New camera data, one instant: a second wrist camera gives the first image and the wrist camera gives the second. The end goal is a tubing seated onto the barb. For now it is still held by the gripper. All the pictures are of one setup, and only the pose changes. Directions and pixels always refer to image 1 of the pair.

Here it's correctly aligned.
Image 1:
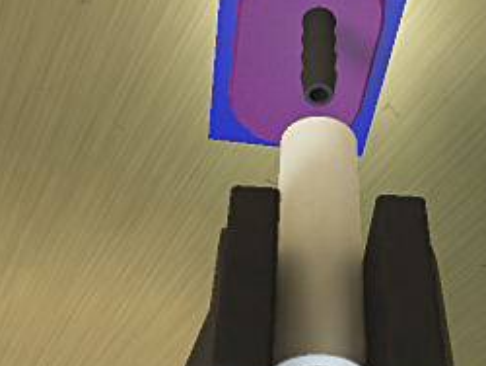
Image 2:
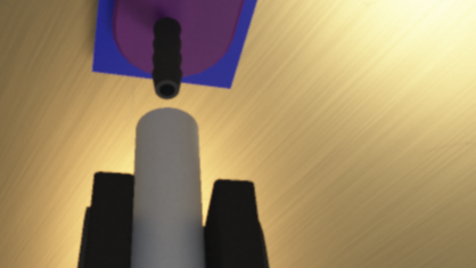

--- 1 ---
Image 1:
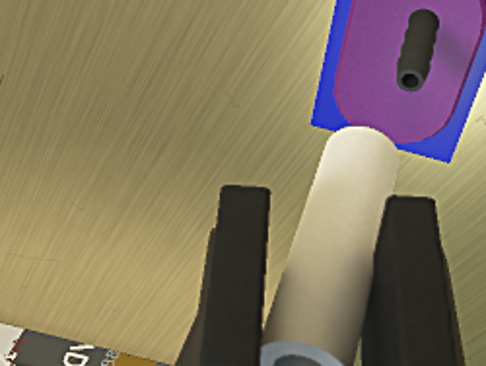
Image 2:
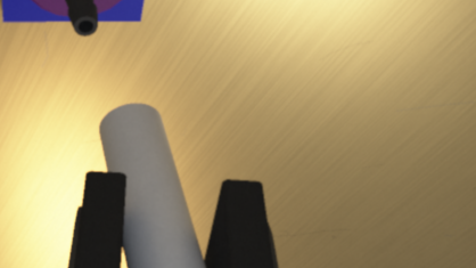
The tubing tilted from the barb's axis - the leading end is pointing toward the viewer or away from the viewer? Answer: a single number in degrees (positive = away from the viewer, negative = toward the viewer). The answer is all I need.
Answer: 0
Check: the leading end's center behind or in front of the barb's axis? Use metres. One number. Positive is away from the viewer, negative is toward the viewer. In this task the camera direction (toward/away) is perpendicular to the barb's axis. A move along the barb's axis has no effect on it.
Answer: -0.002

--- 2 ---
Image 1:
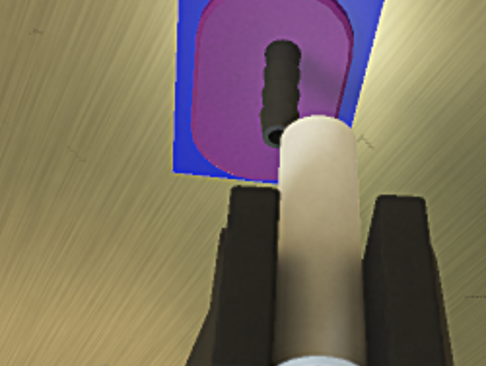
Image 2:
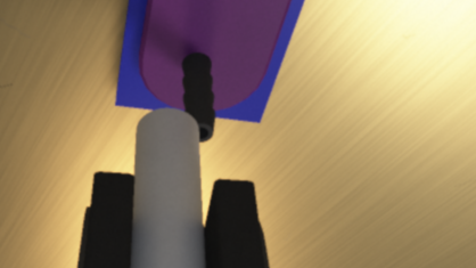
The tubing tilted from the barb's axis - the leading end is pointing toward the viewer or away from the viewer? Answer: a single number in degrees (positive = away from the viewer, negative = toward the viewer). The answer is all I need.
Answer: -1
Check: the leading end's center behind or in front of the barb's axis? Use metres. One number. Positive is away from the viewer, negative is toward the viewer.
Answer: +0.001

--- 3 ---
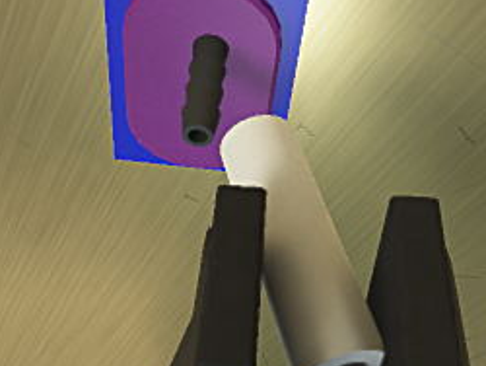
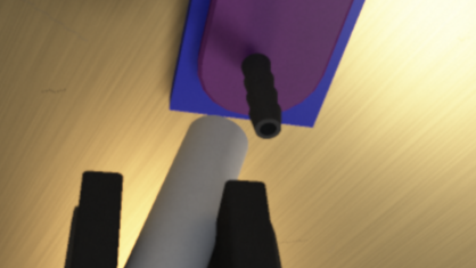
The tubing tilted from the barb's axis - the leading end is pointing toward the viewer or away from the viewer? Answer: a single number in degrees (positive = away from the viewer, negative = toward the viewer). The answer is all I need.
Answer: +4
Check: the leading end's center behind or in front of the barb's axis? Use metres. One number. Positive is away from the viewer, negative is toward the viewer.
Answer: -0.002

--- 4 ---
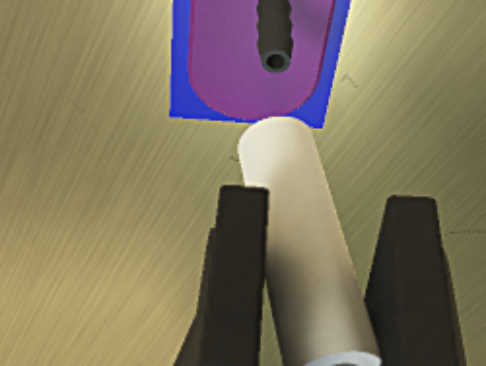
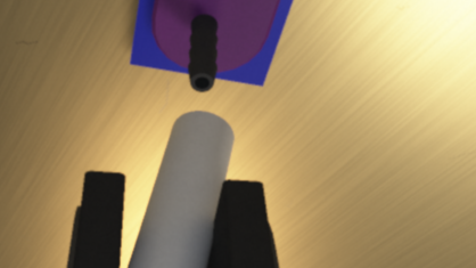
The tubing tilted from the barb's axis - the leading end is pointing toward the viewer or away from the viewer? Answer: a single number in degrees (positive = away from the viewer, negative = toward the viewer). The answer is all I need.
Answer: -1
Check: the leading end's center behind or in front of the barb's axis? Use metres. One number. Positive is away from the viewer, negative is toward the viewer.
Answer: +0.002
